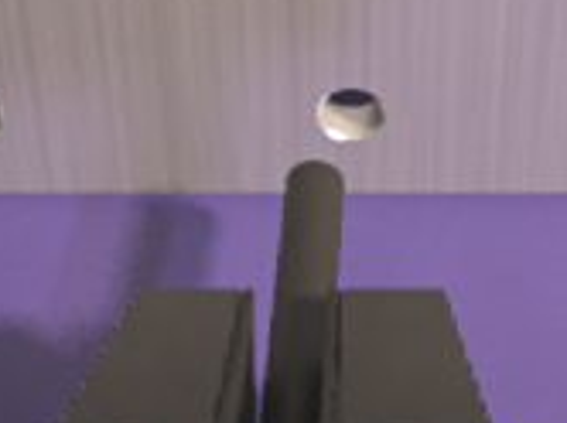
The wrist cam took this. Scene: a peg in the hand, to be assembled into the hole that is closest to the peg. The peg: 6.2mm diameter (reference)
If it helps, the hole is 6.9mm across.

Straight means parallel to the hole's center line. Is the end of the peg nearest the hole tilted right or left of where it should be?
right

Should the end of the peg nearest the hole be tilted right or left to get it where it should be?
left

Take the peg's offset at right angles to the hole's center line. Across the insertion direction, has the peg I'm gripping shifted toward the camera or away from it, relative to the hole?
It has shifted toward the camera.

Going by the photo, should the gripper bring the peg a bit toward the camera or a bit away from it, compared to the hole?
A bit away from the camera, 2.1 mm.

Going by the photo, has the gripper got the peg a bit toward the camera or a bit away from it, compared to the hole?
A bit toward the camera, 2.1 mm.

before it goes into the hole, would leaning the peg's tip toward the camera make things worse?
no

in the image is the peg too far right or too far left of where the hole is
too far left

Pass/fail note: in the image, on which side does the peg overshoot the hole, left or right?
Left

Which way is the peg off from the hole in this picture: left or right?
left
